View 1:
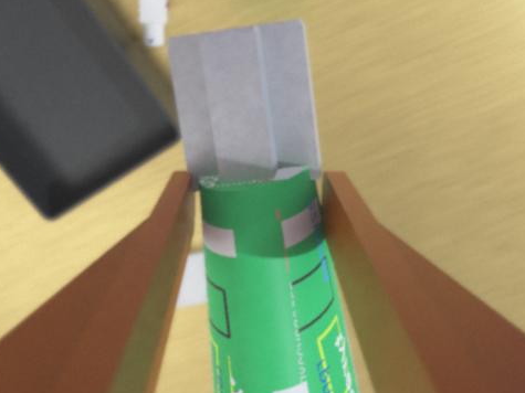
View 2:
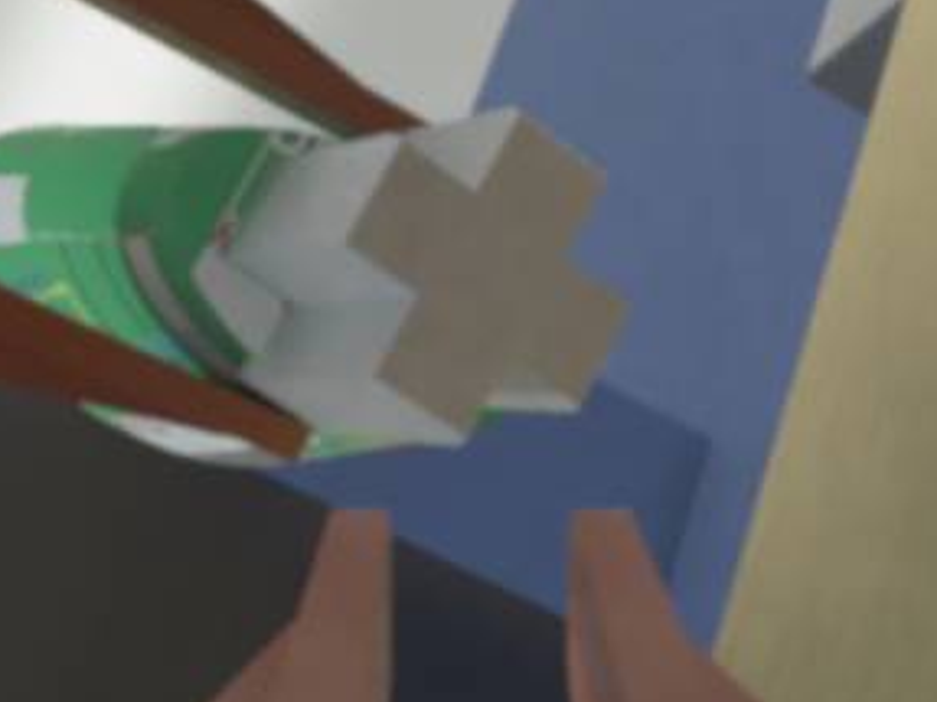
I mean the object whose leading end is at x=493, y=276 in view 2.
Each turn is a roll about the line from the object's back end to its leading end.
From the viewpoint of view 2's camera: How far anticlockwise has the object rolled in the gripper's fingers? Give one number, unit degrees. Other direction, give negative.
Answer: -7
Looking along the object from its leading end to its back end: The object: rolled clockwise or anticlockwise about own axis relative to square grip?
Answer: clockwise
